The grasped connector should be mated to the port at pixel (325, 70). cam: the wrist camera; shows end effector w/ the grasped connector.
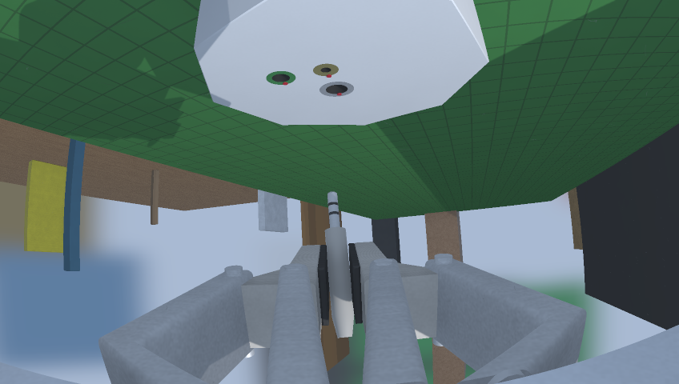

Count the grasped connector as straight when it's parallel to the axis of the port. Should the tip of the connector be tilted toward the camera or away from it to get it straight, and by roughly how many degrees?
Toward the camera, 14°

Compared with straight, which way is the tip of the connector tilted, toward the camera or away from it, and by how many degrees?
Away from the camera, 14°

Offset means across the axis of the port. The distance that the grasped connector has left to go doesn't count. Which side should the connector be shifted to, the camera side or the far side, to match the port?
The camera side, 7 mm.

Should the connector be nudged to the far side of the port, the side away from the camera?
No

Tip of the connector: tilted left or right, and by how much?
Left by 2°

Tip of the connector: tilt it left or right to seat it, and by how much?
Right by 2°

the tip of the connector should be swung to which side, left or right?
right
